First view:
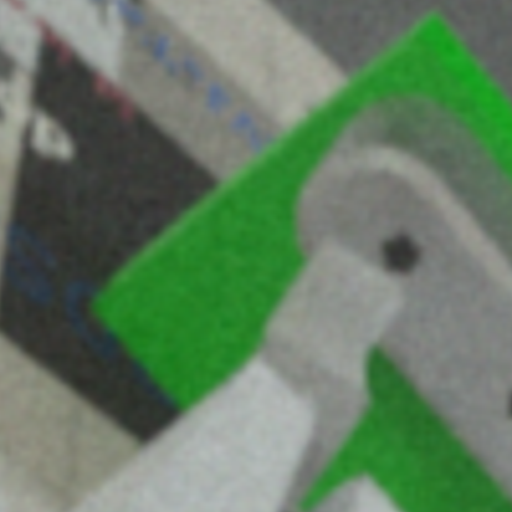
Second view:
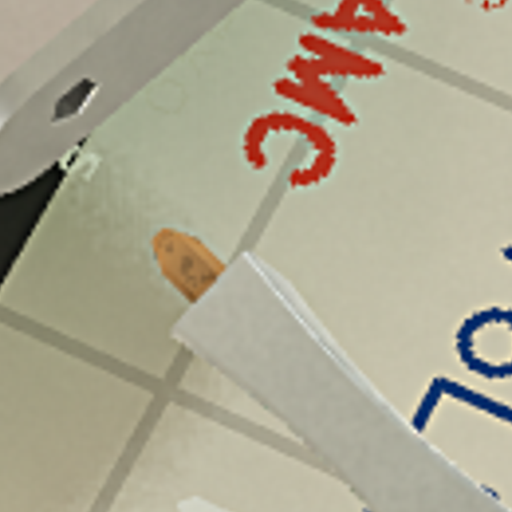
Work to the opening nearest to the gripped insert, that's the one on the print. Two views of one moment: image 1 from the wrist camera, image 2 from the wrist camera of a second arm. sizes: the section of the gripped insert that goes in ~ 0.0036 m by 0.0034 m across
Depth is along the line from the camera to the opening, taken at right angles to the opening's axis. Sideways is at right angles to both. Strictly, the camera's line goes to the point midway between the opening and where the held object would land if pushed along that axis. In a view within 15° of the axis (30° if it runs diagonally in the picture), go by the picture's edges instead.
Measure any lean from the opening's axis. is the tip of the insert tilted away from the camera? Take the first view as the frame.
yes
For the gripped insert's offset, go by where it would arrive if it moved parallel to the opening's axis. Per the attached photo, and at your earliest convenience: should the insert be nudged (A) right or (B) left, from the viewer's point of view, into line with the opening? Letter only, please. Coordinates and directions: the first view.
A
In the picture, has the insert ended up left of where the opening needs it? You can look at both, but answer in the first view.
Yes
